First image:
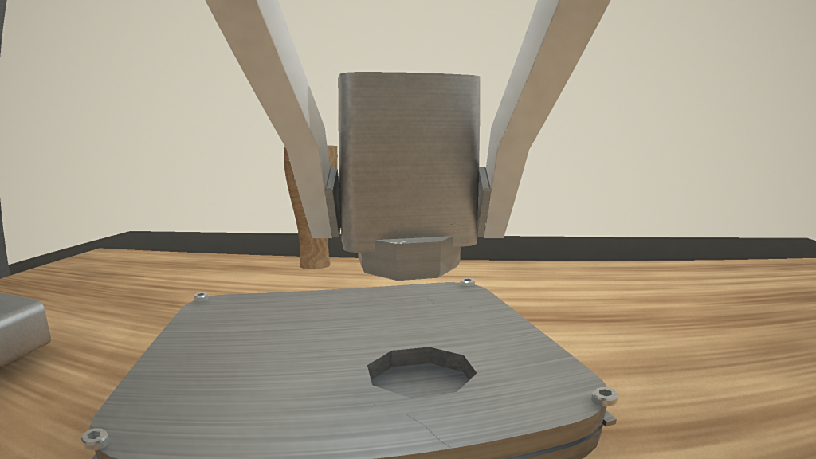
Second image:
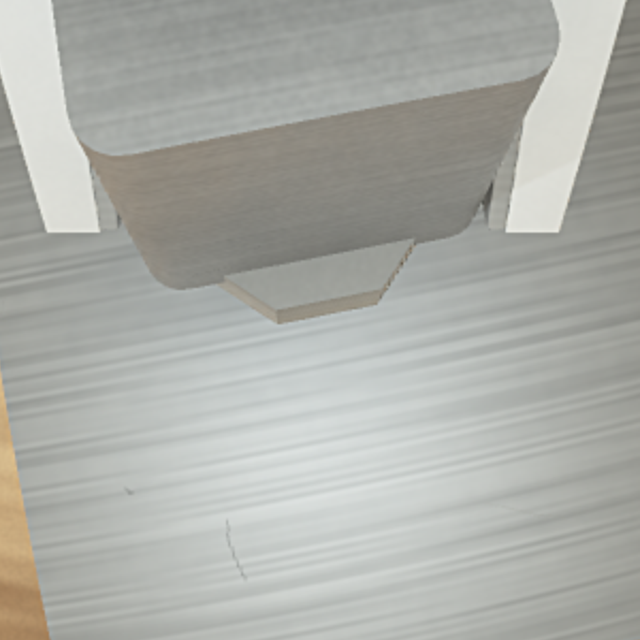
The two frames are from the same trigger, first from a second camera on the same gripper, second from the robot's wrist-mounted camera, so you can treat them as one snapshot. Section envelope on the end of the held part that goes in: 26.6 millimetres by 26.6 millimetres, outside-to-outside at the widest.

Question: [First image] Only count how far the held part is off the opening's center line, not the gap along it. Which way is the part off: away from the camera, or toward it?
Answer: away
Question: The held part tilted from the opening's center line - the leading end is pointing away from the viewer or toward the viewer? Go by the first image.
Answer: away
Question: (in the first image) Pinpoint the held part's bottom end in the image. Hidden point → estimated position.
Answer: [407, 263]
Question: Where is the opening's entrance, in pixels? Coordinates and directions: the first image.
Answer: [421, 369]
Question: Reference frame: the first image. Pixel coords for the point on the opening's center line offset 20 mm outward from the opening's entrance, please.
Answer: [420, 297]
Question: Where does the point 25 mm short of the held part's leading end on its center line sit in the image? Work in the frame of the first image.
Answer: [407, 173]
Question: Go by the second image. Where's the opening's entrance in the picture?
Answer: [277, 131]
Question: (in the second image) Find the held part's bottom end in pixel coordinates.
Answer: [303, 203]
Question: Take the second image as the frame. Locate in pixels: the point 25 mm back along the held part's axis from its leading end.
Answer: [303, 127]
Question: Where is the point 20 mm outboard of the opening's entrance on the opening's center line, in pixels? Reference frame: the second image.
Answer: [276, 86]
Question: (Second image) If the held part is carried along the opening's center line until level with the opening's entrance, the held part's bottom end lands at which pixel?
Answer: [300, 241]
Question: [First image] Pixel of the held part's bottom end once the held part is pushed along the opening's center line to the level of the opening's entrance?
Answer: [409, 345]
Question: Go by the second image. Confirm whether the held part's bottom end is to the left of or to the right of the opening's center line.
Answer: right
